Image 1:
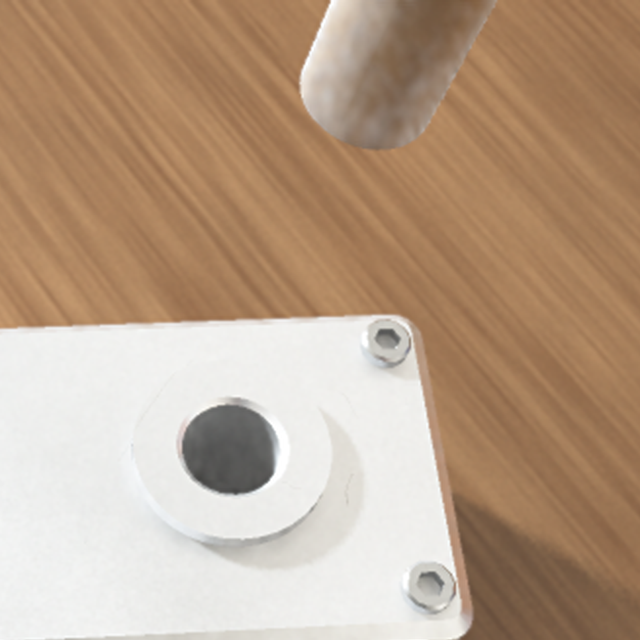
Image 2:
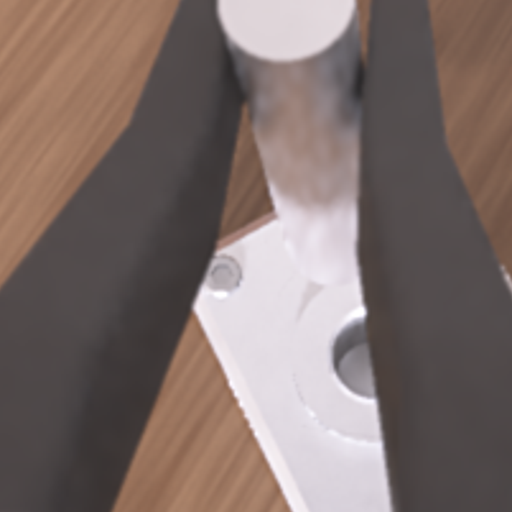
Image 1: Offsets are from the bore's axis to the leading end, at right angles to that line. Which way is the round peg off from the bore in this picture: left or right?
right

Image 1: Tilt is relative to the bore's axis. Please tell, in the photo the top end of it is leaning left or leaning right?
right

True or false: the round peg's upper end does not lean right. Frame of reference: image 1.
false

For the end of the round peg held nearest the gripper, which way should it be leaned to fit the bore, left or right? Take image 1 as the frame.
left

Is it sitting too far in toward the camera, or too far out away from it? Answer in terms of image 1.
Too far out away from it

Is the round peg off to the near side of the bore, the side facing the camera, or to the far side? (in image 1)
far

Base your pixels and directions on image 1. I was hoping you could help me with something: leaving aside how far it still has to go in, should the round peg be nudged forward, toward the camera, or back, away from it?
forward
